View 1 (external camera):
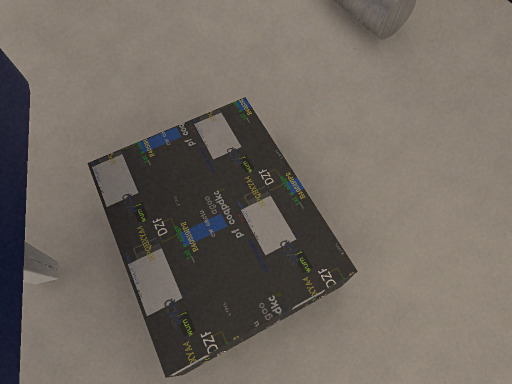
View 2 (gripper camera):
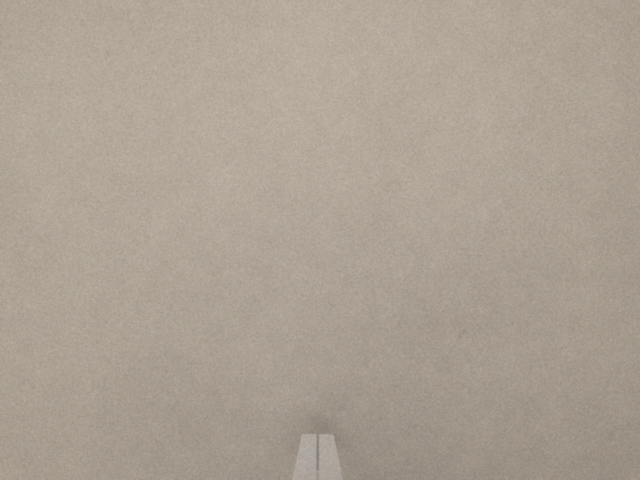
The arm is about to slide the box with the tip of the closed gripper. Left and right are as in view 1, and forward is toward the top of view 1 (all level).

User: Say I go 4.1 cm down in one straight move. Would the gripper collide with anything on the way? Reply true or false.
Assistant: true
